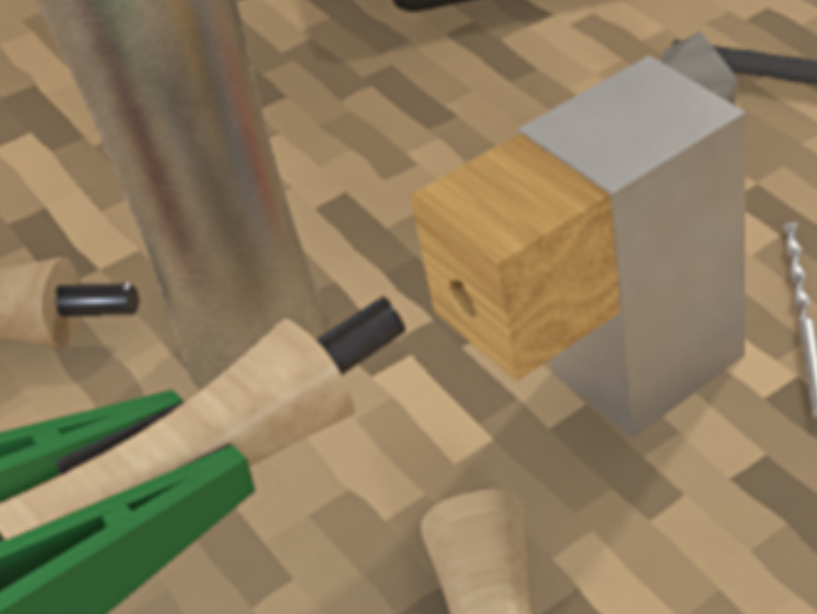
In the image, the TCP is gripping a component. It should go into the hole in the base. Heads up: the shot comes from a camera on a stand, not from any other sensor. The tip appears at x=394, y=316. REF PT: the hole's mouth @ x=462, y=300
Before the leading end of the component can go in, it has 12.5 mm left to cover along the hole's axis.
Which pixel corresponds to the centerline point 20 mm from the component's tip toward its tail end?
x=287, y=388

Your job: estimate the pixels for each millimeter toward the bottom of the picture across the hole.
6.0

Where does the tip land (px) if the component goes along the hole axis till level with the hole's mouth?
x=457, y=278

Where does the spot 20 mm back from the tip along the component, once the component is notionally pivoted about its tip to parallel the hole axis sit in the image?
x=285, y=383

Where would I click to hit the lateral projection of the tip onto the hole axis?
x=399, y=338

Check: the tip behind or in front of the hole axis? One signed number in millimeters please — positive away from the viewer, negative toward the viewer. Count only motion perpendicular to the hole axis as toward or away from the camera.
-3.8

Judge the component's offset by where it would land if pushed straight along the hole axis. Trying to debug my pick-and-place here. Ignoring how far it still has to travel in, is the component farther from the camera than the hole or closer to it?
Closer

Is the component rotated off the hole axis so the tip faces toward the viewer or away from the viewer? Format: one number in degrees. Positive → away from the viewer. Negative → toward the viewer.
-1

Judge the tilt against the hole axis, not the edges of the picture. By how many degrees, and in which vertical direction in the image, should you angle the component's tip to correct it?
2° down

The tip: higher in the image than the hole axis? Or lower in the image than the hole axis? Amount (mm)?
3.5 mm higher

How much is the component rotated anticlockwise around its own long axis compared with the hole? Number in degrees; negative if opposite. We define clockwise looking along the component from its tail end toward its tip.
10
